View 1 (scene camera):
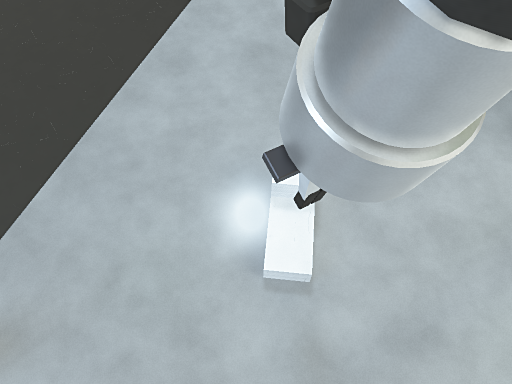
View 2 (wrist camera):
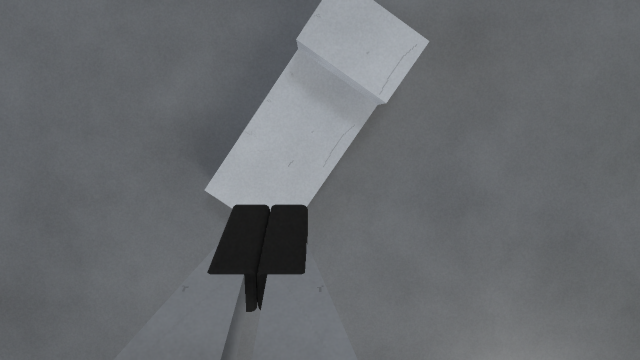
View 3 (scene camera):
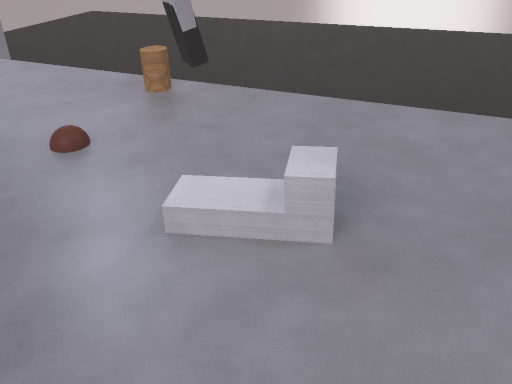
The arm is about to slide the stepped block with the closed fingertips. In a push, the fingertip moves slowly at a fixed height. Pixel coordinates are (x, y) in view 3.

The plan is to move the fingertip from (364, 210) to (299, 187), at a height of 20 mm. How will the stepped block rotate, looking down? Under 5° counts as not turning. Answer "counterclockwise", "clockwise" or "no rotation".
counterclockwise
